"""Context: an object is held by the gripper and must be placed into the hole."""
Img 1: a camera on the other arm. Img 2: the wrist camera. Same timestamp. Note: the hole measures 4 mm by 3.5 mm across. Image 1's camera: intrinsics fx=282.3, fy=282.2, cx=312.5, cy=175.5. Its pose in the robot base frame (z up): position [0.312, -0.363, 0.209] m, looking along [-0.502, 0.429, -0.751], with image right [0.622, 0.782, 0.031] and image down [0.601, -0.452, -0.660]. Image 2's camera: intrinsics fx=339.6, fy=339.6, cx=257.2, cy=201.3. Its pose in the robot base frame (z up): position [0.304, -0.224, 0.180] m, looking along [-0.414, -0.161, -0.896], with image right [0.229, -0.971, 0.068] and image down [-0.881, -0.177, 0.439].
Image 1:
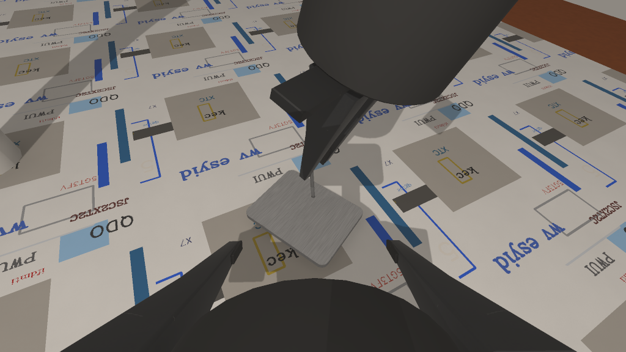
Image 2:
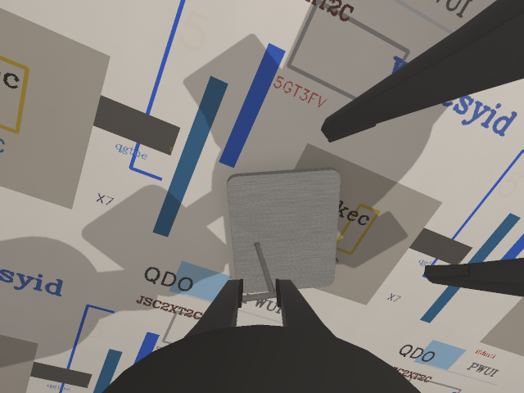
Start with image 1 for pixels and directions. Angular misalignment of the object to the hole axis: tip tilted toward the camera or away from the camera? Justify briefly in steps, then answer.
Tip at (313, 195)
30 mm back along its center line: (311, 175)
If it were straight, that would be at (314, 173)
The difference has a component of 2.4 px toward the camera
At about 0.91 px/mm, that's 2.4 / 0.91 = 2.6 mm
Its tail end leans asin(2.6 / 30) = 5° that way, so its tip points away from the camera
Answer: Away
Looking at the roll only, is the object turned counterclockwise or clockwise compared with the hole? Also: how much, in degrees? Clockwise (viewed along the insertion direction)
Can't tell exactly from this view: probably between 23 deg clockwise and 28 deg counterclockwise. A closer look or another angle would help.
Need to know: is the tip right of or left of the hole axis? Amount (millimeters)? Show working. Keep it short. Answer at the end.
Tip at (313, 195), hole at (313, 196)
Gap along the axis ≈ 1.6 mm
Pushed straight in, it lands at (313, 196)
Its miss has a component of 0.1 px left
Scale that way ≈ 1.11 px/mm
Offset = 0.1 / 1.11 = 0.1 mm
Answer: Left, 0.1 mm
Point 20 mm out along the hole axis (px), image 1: (313, 182)
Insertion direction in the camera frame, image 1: [-0.03, 0.66, 0.75]
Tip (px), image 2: (257, 246)
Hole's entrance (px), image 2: (257, 244)
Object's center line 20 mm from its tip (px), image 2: (263, 265)
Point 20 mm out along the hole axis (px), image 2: (259, 264)
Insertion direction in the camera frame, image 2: [-0.07, -0.44, 0.90]
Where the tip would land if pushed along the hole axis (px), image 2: (257, 244)
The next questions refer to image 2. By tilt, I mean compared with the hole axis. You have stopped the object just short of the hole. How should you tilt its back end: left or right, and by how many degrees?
Left, 6°
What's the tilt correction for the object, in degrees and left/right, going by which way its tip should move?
6° right
